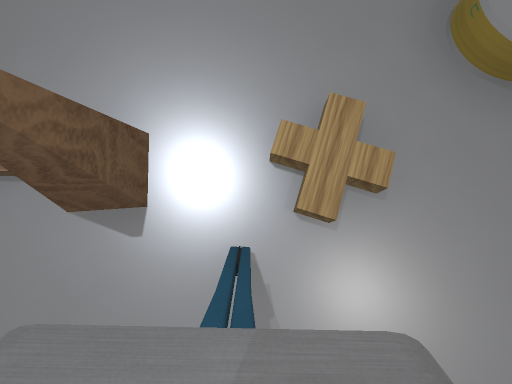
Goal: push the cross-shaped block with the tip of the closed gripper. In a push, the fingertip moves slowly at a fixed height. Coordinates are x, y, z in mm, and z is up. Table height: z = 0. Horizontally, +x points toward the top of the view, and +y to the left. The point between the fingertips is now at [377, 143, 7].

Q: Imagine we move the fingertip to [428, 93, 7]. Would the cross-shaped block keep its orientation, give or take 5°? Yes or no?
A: No
